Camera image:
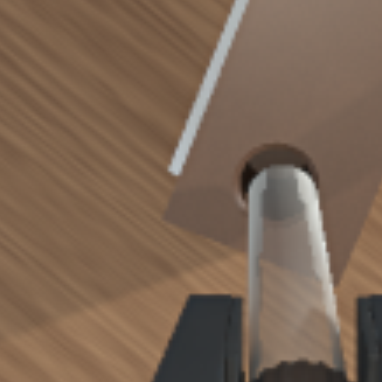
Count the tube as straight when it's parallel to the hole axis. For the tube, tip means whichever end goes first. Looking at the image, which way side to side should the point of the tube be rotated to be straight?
Right
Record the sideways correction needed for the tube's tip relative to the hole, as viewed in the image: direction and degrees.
Right, 1.6°
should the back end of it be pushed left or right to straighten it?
left
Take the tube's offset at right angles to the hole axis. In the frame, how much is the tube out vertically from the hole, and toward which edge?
1 mm, toward the bottom edge
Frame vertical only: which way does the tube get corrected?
Toward the top
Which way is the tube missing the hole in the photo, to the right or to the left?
It's missing it to the right.
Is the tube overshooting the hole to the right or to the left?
right
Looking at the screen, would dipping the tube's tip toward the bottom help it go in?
Yes
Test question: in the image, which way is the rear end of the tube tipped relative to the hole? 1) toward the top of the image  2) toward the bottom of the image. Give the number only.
2
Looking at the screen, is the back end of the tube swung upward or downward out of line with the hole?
downward
